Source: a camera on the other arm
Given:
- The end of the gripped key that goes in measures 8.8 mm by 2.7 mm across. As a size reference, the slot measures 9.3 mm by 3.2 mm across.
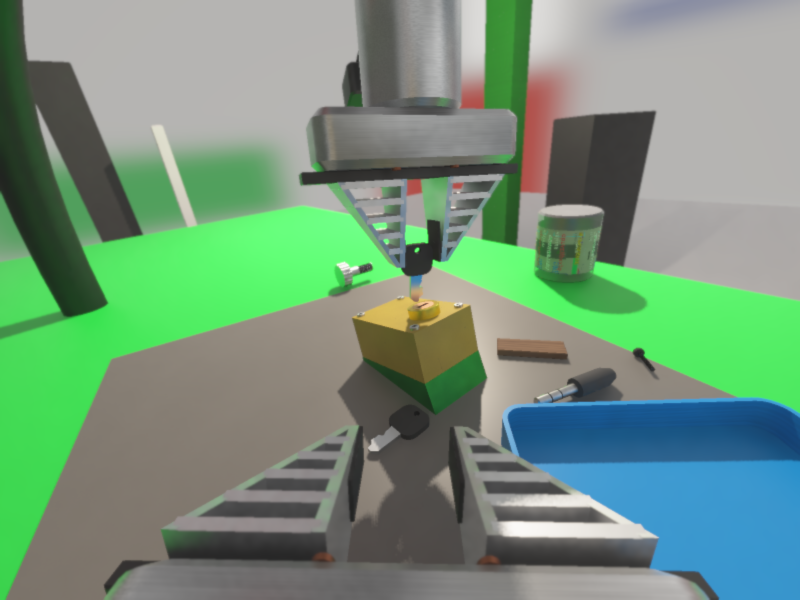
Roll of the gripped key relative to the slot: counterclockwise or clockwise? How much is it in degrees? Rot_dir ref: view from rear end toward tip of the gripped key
Hard to tell from this view: somewhere between 23 degrees clockwise and 13 degrees counterclockwise. I'd look again from closer, or from another side.
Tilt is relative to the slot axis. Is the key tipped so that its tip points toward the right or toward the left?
Its tip points toward the left.
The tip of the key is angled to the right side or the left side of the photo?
It is angled to the left side.
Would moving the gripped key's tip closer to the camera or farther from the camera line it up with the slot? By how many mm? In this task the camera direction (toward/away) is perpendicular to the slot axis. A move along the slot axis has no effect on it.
Can't tell exactly from this view: probably between 12.0 mm closer and 1.0 mm closer. A closer look or another angle would help.
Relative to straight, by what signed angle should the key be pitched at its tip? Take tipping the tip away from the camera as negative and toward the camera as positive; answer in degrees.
+12°
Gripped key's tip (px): (416, 301)
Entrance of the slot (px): (422, 305)
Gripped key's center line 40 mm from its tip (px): (417, 244)
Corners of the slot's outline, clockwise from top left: (416, 307), (426, 302), (429, 303), (419, 307)
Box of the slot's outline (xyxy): [416, 302, 429, 307]
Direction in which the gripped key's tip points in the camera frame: [0.01, 0.89, 0.45]
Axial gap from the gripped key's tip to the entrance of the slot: 2.3 mm
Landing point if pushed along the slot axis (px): (416, 304)
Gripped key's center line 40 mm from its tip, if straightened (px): (403, 243)
